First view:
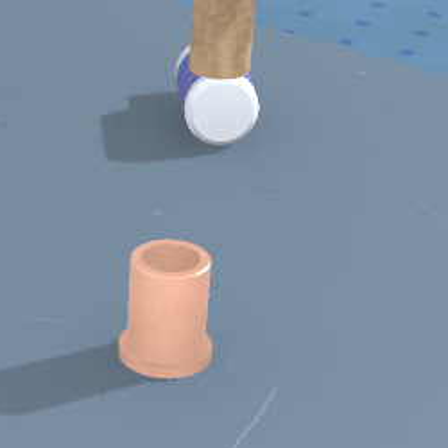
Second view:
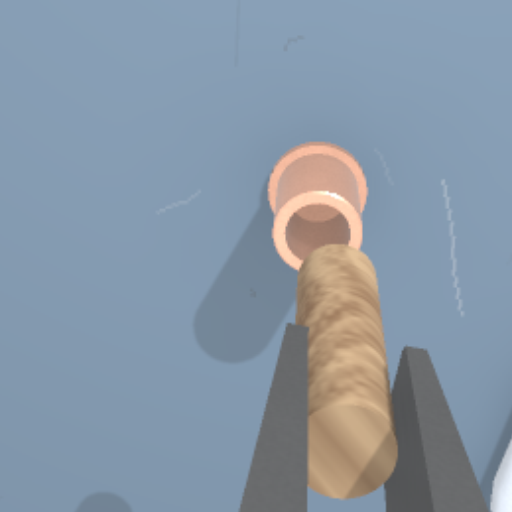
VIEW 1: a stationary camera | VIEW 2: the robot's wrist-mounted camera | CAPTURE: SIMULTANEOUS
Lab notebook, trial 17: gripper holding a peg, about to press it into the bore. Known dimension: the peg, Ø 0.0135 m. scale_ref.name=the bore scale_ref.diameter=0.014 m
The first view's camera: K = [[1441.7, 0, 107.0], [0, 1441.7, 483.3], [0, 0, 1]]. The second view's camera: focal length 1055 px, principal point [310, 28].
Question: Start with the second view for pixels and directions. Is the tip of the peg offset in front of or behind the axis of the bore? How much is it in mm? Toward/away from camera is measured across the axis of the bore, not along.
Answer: In front, 10.8 mm
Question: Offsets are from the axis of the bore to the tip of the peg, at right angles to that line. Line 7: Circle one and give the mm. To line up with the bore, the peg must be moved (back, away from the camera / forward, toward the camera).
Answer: Back, away from the camera, 10.8 mm
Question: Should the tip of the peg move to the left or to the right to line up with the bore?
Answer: Left
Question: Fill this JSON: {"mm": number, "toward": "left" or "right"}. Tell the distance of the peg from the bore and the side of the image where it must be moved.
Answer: {"mm": 3.4, "toward": "left"}
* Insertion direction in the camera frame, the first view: [-0.03, 0.80, 0.60]
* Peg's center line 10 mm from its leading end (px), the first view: [222, 23]
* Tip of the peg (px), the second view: [336, 280]
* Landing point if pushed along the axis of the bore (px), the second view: [332, 186]
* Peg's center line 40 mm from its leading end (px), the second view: [342, 417]
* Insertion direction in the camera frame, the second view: [0.00, -0.22, 0.97]
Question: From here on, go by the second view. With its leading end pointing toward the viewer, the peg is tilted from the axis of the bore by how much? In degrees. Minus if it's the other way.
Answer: 0
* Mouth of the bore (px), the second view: [317, 234]
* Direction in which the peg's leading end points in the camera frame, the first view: [-0.03, 0.80, 0.60]
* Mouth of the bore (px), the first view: [170, 257]
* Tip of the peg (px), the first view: [219, 67]
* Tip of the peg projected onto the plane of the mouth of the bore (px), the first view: [205, 243]
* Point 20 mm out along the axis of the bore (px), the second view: [318, 276]
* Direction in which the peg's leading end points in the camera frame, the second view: [0.00, -0.22, 0.97]
